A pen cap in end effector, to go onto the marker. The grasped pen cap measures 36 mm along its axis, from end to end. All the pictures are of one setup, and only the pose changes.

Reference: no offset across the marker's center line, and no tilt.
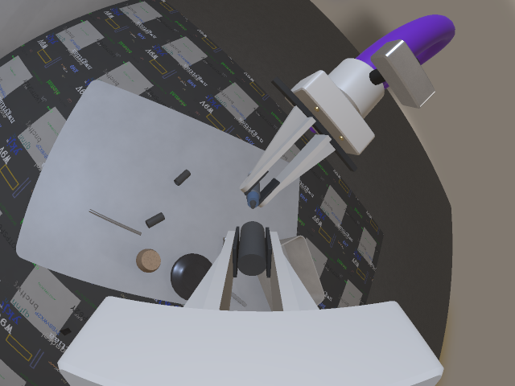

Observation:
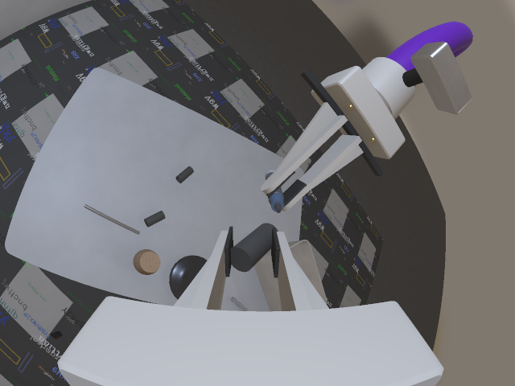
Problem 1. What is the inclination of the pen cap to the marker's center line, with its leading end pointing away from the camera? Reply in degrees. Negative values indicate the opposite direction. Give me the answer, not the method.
10
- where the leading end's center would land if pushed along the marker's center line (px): [267, 221]

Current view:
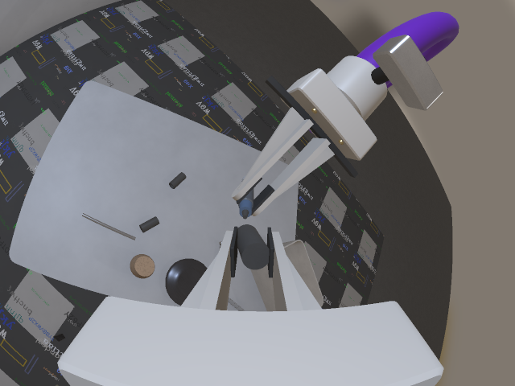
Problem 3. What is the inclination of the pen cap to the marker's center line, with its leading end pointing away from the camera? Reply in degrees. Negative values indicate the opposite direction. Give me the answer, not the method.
15
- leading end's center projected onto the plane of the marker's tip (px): [247, 220]

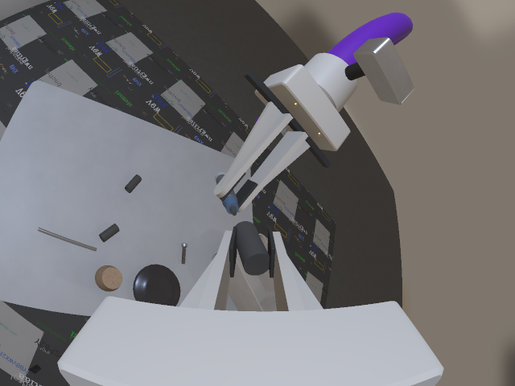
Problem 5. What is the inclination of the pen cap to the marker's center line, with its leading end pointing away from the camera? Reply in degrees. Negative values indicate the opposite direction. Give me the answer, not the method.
0
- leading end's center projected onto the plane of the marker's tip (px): [238, 217]

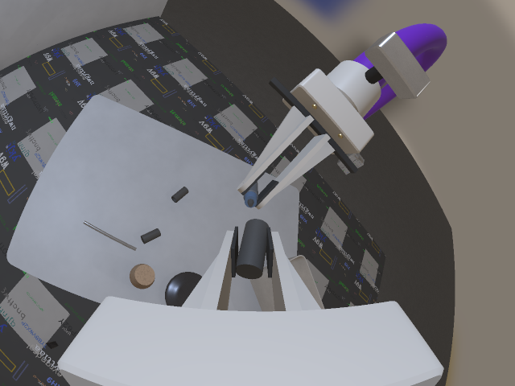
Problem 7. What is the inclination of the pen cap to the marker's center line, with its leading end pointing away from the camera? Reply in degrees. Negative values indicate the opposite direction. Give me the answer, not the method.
-24
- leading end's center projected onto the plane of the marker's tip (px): [256, 212]

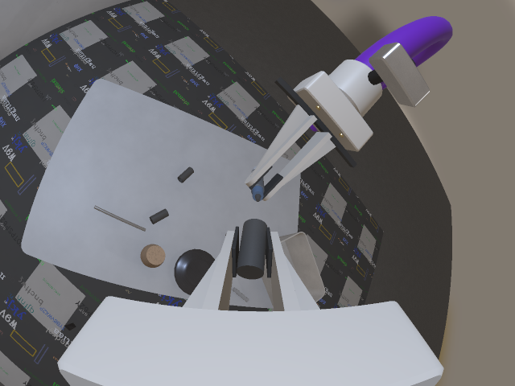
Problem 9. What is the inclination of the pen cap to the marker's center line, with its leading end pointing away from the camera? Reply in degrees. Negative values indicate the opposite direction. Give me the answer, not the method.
-18
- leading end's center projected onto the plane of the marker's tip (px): [255, 196]

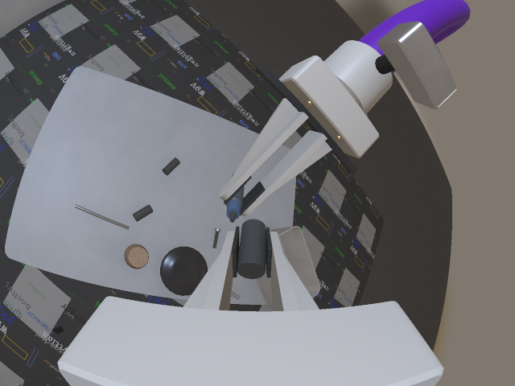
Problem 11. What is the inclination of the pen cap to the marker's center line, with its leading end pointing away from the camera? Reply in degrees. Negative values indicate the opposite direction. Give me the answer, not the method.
-8
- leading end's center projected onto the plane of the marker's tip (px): [253, 220]

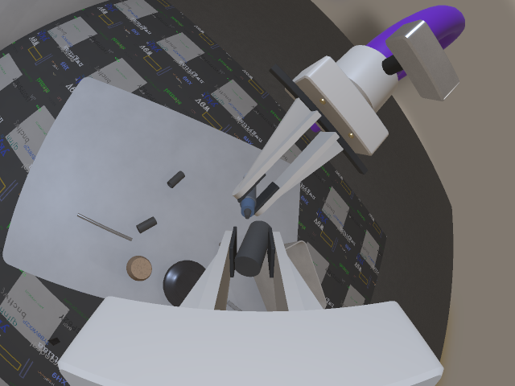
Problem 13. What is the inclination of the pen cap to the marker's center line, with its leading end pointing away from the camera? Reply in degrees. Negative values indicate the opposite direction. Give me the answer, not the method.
-5
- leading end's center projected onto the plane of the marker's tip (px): [260, 225]
